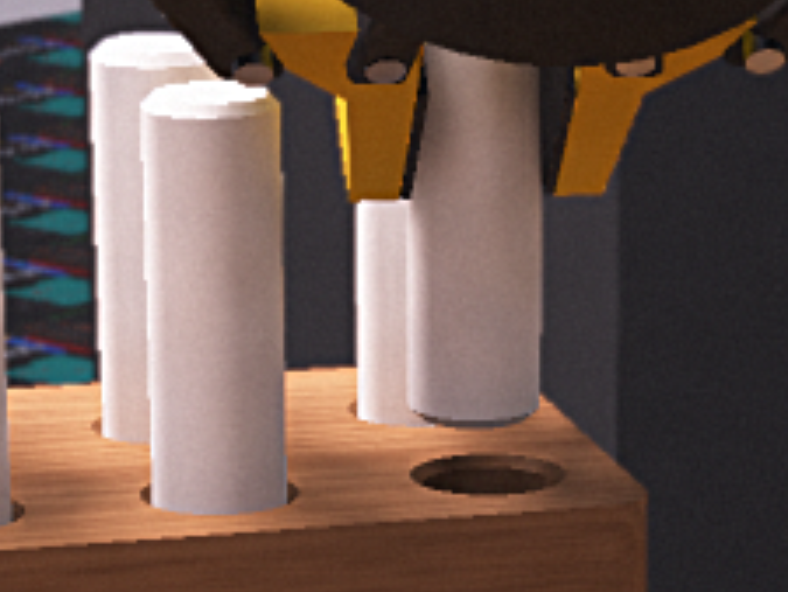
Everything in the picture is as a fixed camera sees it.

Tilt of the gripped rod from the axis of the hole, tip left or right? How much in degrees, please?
0.0 degrees
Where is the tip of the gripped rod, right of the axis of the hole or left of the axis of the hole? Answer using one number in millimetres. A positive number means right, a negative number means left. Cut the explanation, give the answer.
-1.6
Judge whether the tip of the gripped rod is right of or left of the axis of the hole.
left
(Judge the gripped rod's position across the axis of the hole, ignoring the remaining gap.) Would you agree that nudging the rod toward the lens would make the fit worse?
No
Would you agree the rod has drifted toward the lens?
No
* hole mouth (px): (488, 474)
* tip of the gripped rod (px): (474, 415)
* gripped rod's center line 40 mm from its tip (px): (473, 88)
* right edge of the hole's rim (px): (555, 474)
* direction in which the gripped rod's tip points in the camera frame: [0.00, 0.93, 0.36]
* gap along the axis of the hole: 6.0 mm
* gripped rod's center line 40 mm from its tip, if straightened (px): (473, 88)
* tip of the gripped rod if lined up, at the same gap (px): (487, 426)
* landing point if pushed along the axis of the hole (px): (474, 463)
